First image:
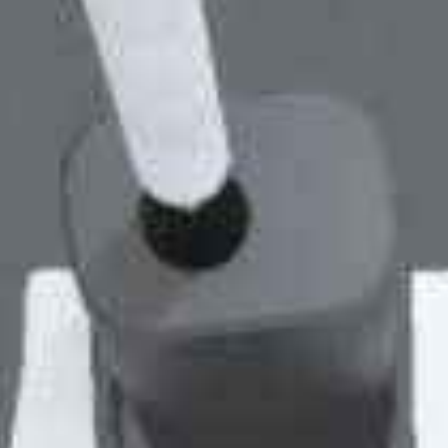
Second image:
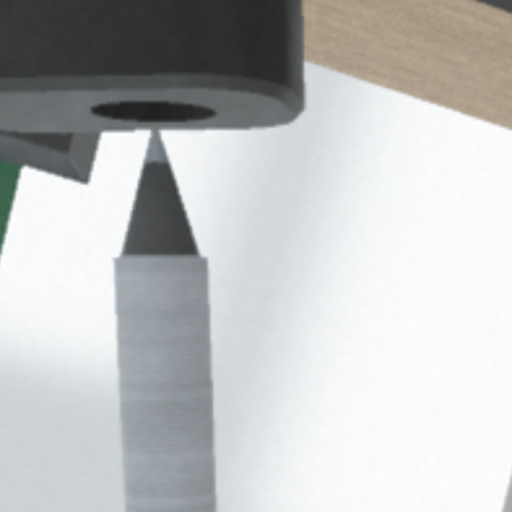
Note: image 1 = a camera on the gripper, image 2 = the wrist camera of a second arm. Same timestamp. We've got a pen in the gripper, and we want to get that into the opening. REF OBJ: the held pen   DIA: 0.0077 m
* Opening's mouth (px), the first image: (194, 216)
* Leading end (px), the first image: (192, 204)
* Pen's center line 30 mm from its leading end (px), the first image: (151, 38)
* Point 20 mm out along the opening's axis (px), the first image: (169, 117)
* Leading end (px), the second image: (155, 131)
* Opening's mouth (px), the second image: (153, 112)
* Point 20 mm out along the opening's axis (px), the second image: (164, 366)
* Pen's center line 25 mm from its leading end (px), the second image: (168, 442)
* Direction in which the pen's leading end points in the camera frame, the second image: [-0.01, -0.98, -0.17]
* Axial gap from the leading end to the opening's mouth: 1.4 mm
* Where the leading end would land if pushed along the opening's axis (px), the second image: (154, 113)
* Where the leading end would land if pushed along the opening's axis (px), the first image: (194, 211)

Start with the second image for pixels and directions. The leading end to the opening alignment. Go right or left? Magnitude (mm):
Left, 0.1 mm

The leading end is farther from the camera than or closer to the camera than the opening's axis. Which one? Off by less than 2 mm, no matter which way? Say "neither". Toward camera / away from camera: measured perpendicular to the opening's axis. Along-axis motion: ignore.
neither

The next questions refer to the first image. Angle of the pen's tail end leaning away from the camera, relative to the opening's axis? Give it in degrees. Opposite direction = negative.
0
